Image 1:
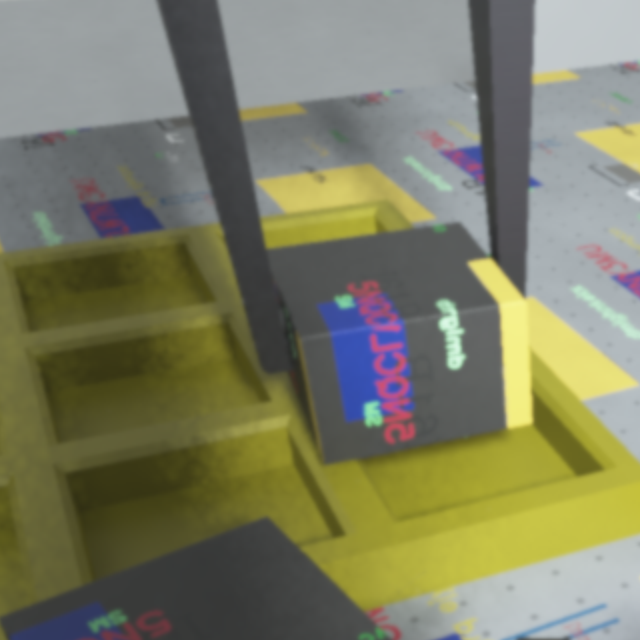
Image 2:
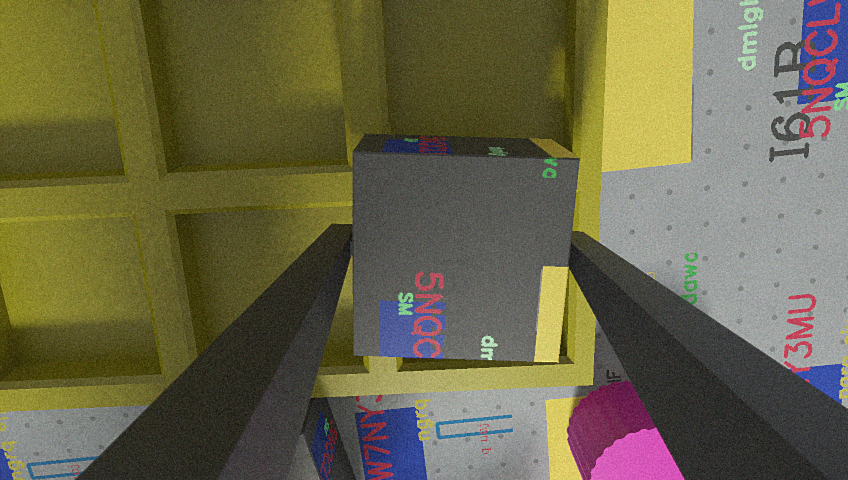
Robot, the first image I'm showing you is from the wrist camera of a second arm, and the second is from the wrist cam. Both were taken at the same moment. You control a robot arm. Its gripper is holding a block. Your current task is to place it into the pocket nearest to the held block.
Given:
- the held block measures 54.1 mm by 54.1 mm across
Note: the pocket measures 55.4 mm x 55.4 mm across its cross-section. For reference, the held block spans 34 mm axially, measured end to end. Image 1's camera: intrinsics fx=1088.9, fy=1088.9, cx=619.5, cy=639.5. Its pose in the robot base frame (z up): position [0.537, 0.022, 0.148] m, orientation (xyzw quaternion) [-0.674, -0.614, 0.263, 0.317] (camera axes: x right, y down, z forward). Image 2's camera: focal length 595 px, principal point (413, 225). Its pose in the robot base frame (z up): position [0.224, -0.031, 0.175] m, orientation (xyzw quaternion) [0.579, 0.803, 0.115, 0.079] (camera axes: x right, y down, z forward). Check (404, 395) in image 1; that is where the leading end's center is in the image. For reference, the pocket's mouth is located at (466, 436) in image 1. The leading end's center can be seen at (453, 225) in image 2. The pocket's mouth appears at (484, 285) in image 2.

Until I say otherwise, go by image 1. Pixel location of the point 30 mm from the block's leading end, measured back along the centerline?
(390, 289)

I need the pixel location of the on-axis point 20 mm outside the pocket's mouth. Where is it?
(461, 367)

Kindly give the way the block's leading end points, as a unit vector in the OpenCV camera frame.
[-0.02, 0.74, 0.67]

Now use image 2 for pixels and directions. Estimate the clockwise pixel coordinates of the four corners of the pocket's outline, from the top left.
(393, 205), (573, 196), (568, 358), (402, 366)

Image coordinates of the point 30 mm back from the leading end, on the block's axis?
(459, 257)

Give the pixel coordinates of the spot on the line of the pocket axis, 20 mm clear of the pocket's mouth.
(492, 310)

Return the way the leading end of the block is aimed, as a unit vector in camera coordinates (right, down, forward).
[0.02, -0.28, 0.96]

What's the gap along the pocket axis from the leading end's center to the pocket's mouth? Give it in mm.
3 mm

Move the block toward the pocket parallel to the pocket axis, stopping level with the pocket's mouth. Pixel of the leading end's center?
(453, 222)

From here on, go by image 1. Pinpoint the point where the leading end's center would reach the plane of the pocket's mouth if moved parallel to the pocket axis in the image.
(405, 406)

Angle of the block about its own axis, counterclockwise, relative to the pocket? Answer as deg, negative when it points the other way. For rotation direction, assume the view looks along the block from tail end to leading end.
-4

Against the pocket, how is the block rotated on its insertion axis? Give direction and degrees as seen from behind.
Clockwise 4°

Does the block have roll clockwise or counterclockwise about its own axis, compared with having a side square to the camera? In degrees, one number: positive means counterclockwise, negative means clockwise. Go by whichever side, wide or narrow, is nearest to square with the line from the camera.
11

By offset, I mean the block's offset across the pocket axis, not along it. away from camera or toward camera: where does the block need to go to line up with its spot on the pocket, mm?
toward camera, 18 mm

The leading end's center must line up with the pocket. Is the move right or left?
Right

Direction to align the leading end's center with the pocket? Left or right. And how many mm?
Right, 16 mm

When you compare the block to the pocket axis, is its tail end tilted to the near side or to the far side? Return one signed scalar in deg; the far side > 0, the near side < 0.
0

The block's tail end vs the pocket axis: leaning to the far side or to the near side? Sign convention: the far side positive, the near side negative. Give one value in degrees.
0

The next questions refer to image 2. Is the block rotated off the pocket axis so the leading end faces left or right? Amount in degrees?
Right, 1°

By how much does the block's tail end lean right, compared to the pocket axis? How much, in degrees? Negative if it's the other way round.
-1

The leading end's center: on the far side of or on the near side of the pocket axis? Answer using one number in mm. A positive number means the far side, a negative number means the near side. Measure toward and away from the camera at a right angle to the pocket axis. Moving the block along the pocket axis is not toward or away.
-23
